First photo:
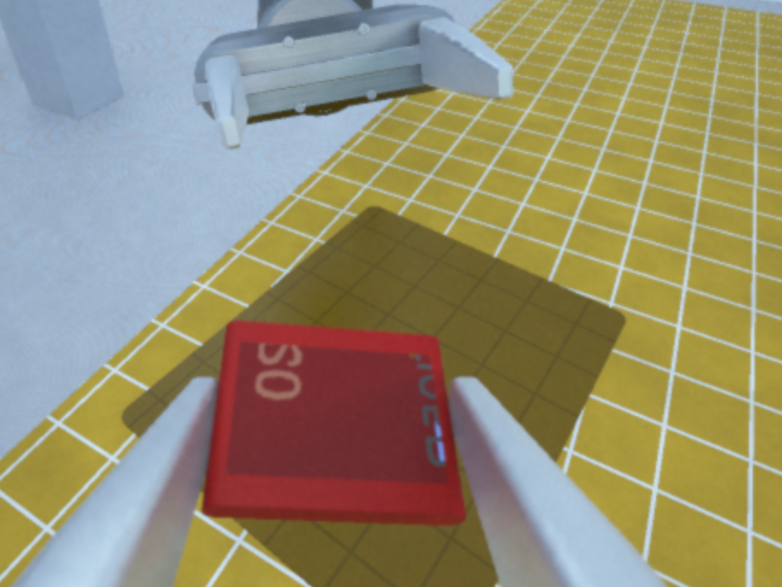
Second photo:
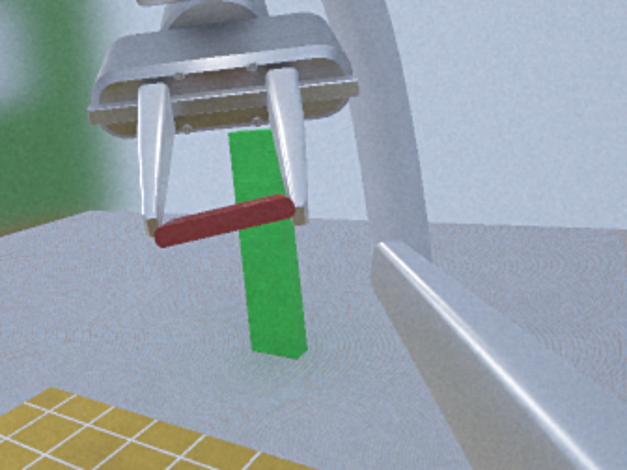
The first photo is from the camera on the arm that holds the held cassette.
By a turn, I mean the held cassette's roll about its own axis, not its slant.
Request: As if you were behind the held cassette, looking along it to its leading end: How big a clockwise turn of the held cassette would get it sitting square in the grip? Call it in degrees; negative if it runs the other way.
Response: -9
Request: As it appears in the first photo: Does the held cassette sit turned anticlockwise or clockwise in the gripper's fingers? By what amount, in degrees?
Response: 9° clockwise
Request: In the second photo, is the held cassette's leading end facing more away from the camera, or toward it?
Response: Toward
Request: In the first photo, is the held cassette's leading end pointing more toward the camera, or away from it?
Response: Away
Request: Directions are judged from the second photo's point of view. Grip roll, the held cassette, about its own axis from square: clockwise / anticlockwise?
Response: Anticlockwise
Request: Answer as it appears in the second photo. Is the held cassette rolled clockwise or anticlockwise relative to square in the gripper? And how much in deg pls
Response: 9° anticlockwise
